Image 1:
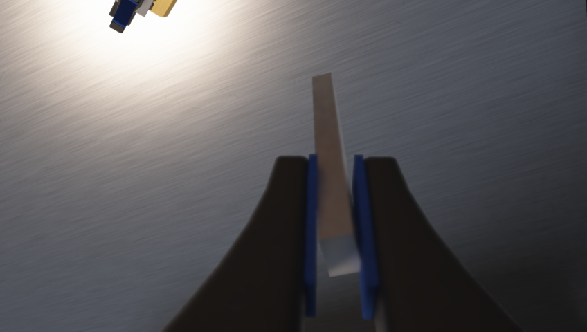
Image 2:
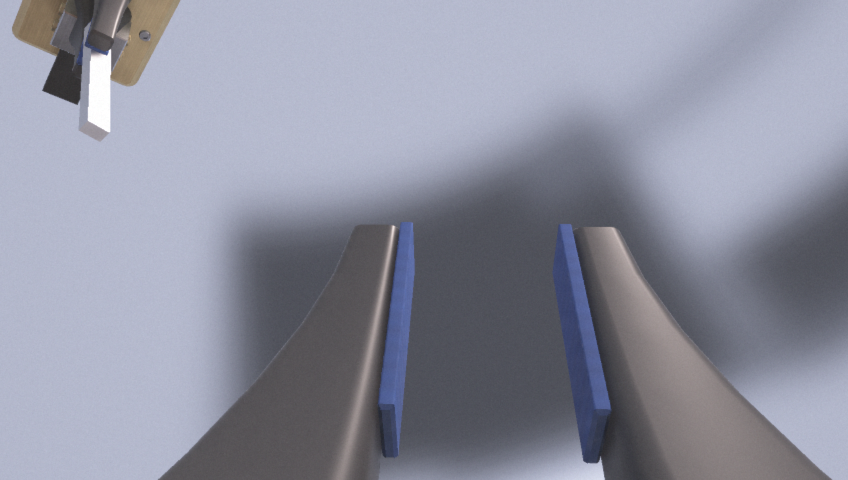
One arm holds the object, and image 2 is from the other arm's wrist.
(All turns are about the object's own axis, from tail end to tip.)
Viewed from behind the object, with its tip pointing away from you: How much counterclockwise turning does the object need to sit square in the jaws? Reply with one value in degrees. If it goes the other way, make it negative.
-14

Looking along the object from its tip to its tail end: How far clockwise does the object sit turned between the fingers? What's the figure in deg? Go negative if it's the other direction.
14

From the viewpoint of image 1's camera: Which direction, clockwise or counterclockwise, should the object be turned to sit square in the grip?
clockwise

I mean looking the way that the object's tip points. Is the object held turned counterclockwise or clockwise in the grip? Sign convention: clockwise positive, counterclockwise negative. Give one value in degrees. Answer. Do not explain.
-14

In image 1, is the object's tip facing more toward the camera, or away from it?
away
